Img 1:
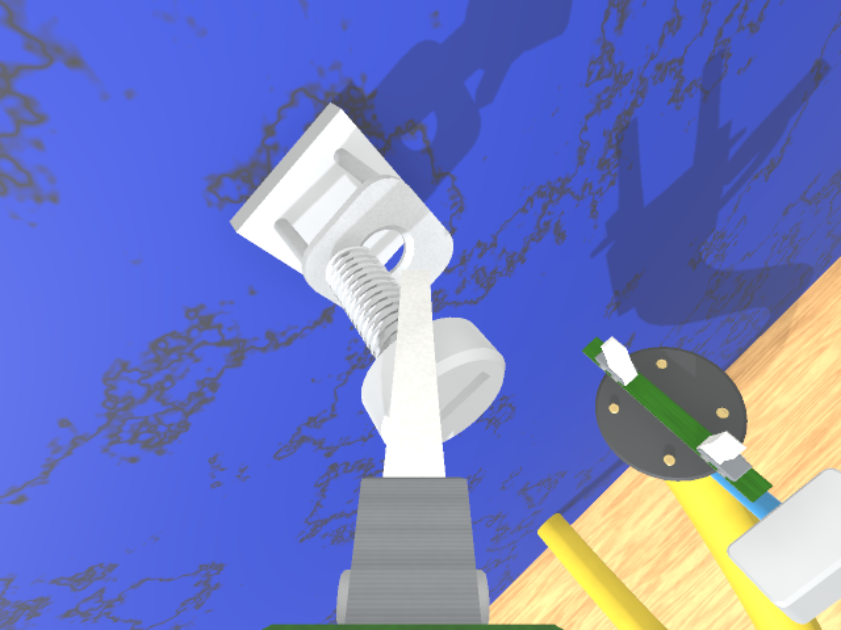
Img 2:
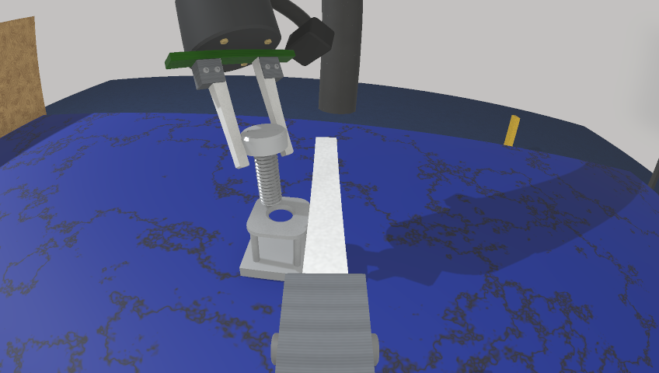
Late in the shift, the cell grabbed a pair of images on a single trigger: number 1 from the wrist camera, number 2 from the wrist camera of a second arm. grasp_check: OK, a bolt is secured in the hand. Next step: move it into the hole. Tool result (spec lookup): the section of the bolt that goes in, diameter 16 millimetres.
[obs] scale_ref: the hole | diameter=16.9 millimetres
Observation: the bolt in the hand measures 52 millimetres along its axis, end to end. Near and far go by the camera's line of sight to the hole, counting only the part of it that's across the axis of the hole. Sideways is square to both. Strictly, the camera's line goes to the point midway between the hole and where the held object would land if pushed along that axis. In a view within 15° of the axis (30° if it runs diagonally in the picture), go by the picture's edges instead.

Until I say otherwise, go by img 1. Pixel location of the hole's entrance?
(385, 257)
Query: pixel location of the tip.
(350, 268)
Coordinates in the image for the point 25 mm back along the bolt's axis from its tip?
(390, 324)
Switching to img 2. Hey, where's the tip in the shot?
(271, 200)
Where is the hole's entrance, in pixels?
(280, 212)
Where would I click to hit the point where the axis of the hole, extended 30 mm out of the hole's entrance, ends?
(280, 174)
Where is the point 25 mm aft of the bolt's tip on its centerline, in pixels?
(267, 169)
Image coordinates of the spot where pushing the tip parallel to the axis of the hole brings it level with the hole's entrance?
(271, 204)
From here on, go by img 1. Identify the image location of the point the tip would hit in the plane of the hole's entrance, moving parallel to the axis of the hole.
(345, 262)
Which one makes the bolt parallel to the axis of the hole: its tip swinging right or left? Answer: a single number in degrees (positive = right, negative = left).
-5
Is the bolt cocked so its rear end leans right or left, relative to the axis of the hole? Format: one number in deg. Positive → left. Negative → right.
5
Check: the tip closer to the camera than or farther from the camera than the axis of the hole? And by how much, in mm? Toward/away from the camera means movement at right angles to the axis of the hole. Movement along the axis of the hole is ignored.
8.9 mm closer
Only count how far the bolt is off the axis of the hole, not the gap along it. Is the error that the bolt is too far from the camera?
No
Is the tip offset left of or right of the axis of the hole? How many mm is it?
9.5 mm left
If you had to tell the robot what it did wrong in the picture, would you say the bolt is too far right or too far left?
I'd say it's too far left.
